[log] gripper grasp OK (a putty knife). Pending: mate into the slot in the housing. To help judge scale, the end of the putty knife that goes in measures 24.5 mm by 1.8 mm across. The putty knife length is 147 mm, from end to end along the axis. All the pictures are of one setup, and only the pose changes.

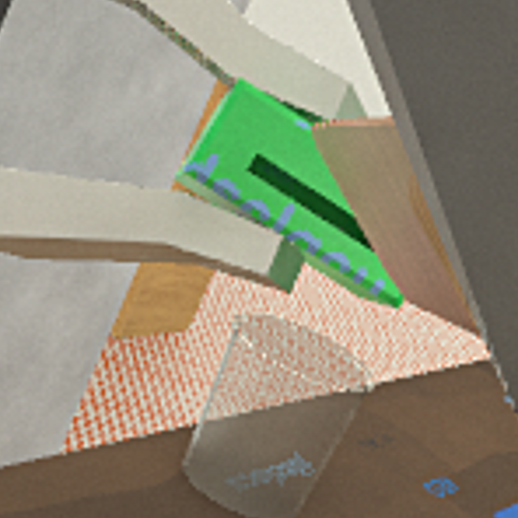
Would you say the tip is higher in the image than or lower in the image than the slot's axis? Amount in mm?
Lower, 1.1 mm
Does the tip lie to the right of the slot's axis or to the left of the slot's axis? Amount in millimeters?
Left, 3.0 mm
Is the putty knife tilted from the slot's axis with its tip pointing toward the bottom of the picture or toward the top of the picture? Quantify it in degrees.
Up, 3°
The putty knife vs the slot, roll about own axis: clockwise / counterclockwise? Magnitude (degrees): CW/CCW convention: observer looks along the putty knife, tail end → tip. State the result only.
Clockwise, 28°
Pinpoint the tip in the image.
[355, 210]
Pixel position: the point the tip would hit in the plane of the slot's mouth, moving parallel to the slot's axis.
[302, 212]
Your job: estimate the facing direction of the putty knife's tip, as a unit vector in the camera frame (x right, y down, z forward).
[-0.26, -0.23, 0.94]

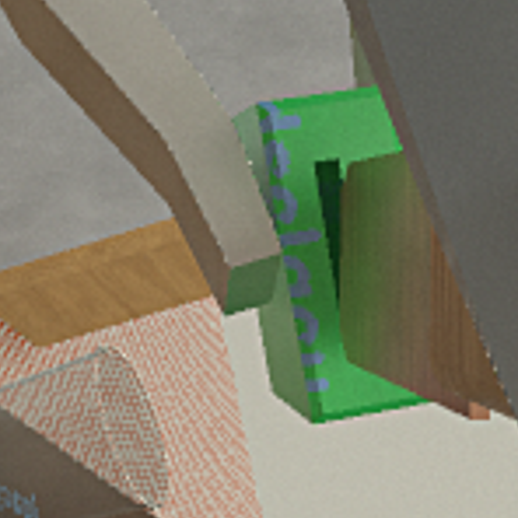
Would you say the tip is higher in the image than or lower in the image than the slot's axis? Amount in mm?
0.0 mm
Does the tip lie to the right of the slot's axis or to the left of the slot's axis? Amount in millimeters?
0.0 mm
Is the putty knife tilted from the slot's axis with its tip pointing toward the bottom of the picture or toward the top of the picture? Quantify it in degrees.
0°
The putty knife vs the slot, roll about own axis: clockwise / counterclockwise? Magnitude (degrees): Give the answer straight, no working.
Clockwise, 10°
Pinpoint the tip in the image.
[343, 262]
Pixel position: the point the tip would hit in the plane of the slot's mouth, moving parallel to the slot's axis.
[343, 262]
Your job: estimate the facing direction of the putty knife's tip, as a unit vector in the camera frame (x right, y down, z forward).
[-0.26, -0.18, 0.95]

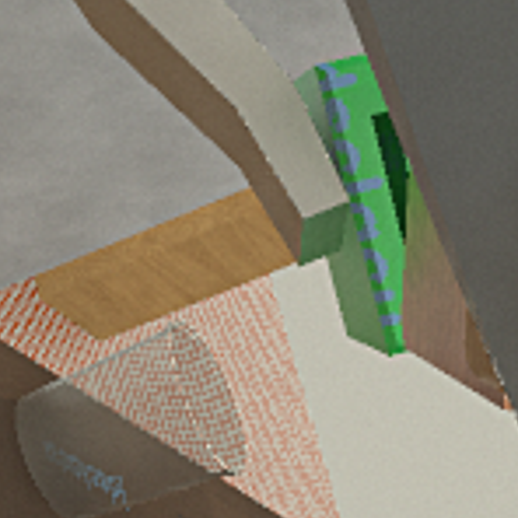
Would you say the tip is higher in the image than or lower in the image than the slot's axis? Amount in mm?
Lower, 6.0 mm
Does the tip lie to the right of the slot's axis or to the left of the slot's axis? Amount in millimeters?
Left, 3.1 mm
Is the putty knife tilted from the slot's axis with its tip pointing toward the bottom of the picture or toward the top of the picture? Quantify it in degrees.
Up, 1°
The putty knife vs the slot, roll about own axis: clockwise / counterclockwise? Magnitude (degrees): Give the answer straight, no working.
Clockwise, 18°
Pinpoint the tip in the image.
[407, 249]
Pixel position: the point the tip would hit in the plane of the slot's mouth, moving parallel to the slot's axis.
[384, 247]
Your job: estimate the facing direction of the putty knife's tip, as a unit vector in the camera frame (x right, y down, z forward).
[-0.20, -0.19, 0.96]

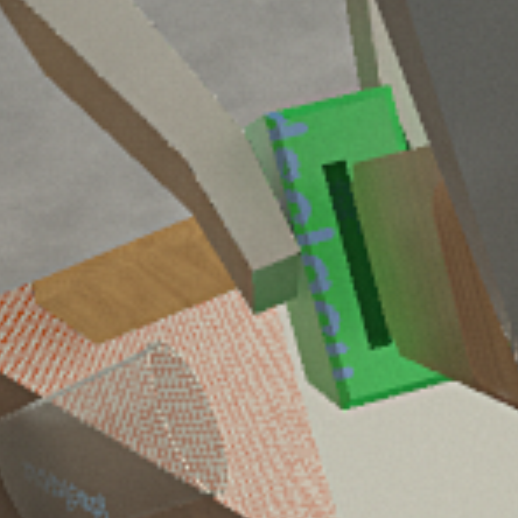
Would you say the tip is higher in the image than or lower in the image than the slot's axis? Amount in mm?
0.0 mm
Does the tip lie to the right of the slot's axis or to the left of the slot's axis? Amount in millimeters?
0.0 mm
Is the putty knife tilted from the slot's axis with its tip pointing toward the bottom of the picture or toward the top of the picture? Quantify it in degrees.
0°
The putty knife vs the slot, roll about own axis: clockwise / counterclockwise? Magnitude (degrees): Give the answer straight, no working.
0°
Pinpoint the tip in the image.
[372, 258]
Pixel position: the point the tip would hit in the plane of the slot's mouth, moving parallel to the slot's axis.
[357, 255]
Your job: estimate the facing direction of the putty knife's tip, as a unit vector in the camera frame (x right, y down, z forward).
[-0.24, -0.18, 0.95]

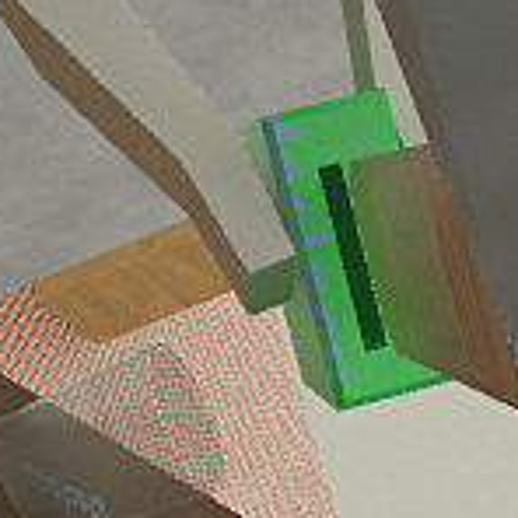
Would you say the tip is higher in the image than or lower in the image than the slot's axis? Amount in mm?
Higher, 0.6 mm
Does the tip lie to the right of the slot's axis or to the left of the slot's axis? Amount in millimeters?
0.0 mm
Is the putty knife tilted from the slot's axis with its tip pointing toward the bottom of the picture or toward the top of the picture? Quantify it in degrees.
0°
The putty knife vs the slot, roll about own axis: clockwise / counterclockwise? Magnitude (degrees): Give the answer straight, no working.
0°
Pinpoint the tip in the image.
[369, 256]
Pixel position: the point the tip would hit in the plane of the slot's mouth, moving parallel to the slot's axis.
[353, 254]
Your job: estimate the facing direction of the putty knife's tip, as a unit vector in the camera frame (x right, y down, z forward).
[-0.24, -0.18, 0.95]

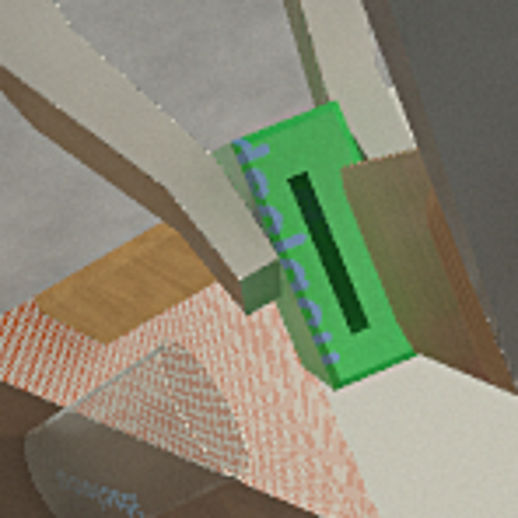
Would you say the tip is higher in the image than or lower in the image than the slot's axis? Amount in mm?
Higher, 0.5 mm
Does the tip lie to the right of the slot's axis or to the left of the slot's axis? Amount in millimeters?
Left, 0.2 mm
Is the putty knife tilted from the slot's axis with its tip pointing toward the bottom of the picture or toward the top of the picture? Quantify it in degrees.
0°
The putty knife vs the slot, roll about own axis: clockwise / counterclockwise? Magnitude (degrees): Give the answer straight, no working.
0°
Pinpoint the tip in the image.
[374, 257]
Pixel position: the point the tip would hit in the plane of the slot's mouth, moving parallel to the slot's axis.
[328, 251]
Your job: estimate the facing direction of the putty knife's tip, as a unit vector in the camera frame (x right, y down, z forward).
[-0.24, -0.18, 0.95]

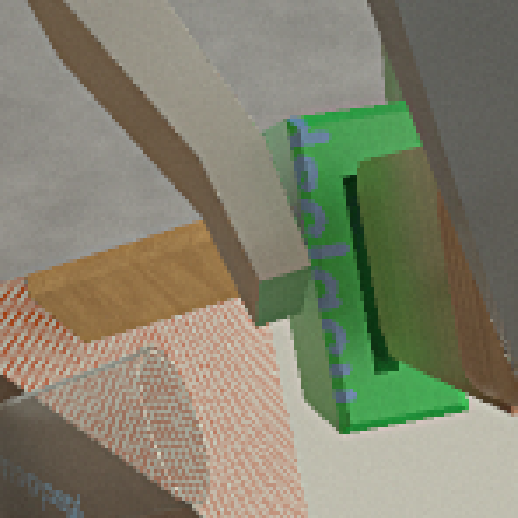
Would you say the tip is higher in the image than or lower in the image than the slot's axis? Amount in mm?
Higher, 2.2 mm
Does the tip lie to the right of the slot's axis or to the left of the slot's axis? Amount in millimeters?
Left, 0.2 mm
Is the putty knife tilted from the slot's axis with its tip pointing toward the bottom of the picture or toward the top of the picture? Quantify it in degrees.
0°
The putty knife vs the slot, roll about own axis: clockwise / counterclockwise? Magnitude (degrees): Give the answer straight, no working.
0°
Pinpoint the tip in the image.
[372, 258]
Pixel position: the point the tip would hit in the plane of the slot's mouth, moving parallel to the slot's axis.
[369, 257]
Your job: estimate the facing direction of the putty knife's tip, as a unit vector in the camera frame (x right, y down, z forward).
[-0.24, -0.18, 0.95]

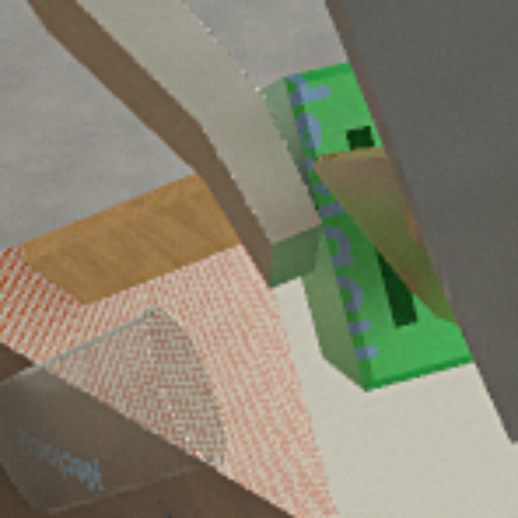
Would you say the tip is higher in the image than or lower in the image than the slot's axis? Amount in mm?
Lower, 0.8 mm
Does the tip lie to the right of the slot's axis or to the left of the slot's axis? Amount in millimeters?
Left, 1.9 mm
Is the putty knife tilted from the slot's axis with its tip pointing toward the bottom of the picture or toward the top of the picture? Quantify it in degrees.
0°
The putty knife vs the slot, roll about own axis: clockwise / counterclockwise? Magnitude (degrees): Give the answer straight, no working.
Counterclockwise, 25°
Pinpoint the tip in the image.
[369, 234]
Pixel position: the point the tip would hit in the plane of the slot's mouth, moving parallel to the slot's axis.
[368, 234]
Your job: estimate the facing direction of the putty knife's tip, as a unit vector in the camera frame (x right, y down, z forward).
[-0.24, -0.21, 0.95]
